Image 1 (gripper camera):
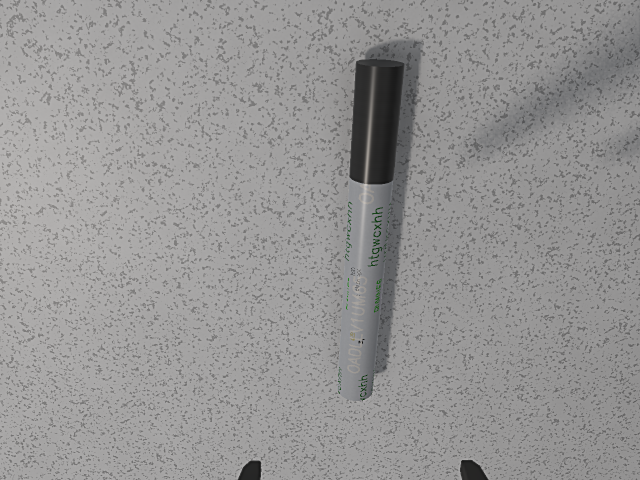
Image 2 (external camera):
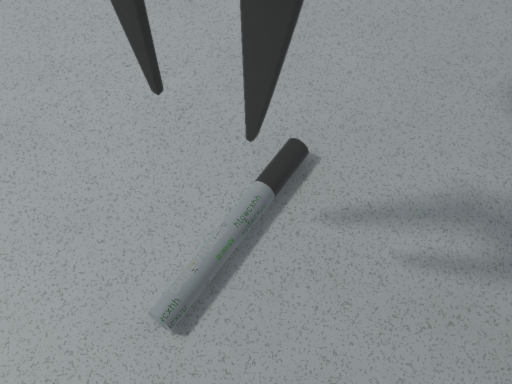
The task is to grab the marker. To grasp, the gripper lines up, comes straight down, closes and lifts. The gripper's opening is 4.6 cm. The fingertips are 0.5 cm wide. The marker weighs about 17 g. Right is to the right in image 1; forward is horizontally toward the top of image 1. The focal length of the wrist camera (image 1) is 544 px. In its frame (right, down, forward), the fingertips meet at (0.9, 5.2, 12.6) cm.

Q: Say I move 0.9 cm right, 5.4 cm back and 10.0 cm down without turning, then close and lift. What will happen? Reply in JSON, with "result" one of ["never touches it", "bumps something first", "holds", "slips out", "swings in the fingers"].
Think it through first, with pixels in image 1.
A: Open fingertips: (307, 367) and (412, 367)
Their height above the table: 0.7 cm
Way in: clear.
The fingers overlap it by 0.9 cm from their tips.
Width at the pads: 1.5 cm
Once gripped, the pads press on it head-on.
Weight: about 17 g
Center of mass: (365, 248), 5.9 cm horizontally from the middle of where it's gripped
The pads can hold that.
Answer: {"result": "holds"}

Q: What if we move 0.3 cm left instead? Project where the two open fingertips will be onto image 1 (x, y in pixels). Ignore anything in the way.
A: (248, 466) and (448, 465)
